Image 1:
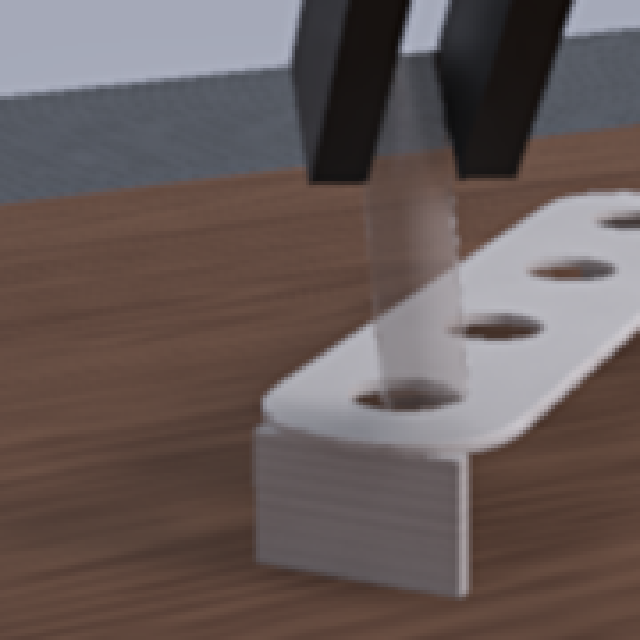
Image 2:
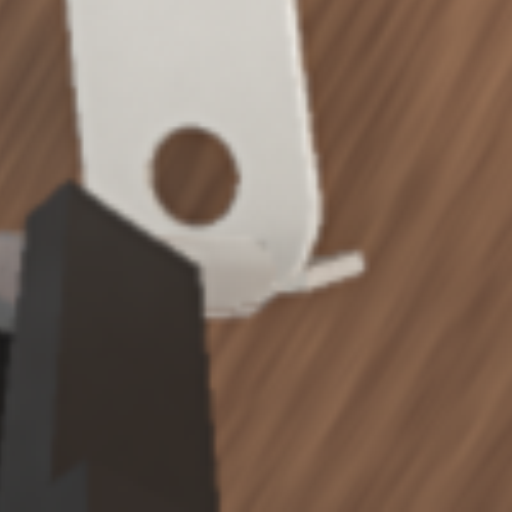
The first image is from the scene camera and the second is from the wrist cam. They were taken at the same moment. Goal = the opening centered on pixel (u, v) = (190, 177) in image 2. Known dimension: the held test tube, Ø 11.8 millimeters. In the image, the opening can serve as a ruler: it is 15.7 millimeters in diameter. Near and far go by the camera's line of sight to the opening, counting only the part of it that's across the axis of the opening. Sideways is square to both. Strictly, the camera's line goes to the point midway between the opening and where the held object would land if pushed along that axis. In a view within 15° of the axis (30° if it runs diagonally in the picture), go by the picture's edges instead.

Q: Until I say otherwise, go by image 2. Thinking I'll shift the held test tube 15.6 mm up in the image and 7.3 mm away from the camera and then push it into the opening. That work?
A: No. Tilt the held test tube's back end 7° down in the image and 7° towards the camera, pivoting on its tip. Then make that move, and push it straight in.
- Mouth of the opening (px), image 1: [403, 394]
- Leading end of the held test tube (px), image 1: [425, 400]
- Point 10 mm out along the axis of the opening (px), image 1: [402, 326]
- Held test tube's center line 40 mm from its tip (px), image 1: [399, 105]
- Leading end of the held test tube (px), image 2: [244, 274]
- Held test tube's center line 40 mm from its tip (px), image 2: [45, 281]
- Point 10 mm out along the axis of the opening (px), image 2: [155, 181]
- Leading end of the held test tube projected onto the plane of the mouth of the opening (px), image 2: [259, 270]
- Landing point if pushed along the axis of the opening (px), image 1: [426, 433]
